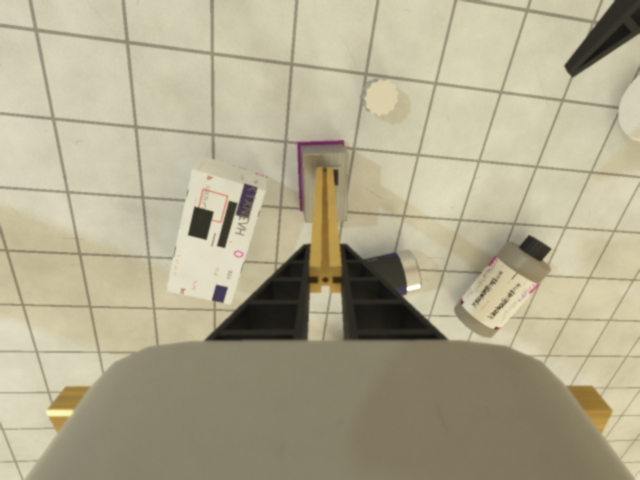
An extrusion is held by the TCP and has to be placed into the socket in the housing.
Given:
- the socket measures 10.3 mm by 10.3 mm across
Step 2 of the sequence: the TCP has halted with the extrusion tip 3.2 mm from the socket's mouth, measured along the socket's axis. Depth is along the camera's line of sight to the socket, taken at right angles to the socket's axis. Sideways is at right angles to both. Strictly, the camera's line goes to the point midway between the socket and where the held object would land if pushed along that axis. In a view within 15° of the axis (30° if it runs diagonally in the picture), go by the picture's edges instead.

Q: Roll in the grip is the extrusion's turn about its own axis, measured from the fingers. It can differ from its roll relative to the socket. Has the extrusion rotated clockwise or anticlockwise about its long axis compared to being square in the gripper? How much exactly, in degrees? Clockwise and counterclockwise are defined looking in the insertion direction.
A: 0°
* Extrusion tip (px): (324, 175)
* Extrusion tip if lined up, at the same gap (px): (331, 179)
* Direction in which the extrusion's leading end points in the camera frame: [0.01, -0.44, 0.90]

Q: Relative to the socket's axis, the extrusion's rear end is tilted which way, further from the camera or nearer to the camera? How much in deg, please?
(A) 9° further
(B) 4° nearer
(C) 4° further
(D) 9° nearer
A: B

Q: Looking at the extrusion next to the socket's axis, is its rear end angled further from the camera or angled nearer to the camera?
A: Nearer
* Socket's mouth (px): (330, 177)
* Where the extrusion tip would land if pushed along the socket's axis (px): (324, 173)

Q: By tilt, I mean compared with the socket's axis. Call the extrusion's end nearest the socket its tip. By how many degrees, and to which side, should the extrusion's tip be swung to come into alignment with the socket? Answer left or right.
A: 6 degrees, left

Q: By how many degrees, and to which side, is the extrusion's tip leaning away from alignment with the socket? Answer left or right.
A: 6 degrees, right

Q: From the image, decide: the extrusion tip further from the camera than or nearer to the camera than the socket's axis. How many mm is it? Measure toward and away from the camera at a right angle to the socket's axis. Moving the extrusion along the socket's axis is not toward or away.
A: Nearer, 4.1 mm

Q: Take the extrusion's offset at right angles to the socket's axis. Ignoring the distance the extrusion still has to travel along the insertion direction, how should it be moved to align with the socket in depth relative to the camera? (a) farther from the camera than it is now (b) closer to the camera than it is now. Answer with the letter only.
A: a
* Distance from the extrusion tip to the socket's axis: 4.8 mm
